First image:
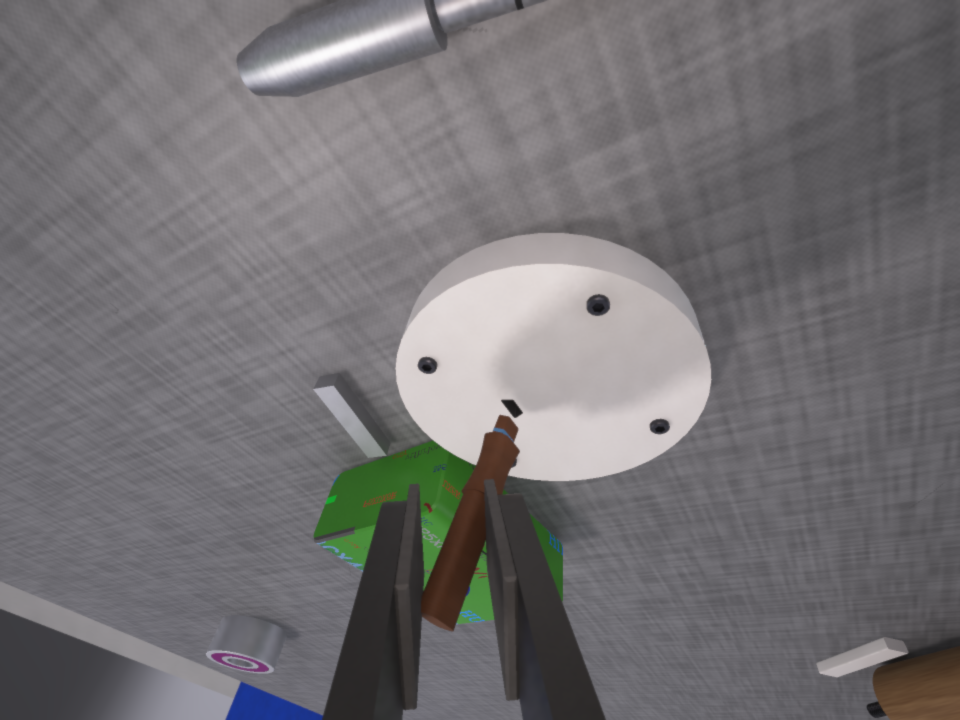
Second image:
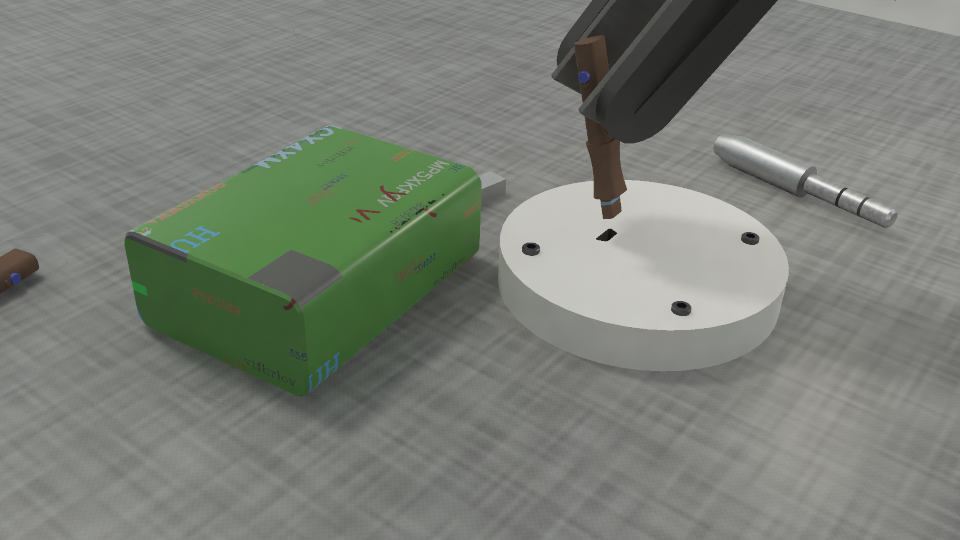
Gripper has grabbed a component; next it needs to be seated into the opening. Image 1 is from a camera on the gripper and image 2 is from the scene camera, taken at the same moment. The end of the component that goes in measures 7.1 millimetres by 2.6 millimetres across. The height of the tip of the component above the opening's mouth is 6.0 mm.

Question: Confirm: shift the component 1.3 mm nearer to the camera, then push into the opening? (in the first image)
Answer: Not yet. That move goes the wrong way. Swing the component's rear end 13° to the right and 8° nearer to the camera, pivoting on its tip. Move the component 1.3 mm further from the camera. Then slide it straight in.
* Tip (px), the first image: (510, 422)
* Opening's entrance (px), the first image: (512, 407)
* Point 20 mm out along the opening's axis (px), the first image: (506, 473)
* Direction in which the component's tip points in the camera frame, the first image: [0.35, -0.73, 0.59]
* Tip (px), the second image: (613, 214)
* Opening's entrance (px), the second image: (607, 235)
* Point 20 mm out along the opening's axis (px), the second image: (615, 169)
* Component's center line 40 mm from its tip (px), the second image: (593, 67)
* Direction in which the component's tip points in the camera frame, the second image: [0.18, 0.90, 0.39]
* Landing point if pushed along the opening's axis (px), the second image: (610, 234)
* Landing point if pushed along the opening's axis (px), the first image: (511, 404)

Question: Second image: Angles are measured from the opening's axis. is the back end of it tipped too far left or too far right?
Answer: left

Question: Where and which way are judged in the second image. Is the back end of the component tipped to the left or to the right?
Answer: left
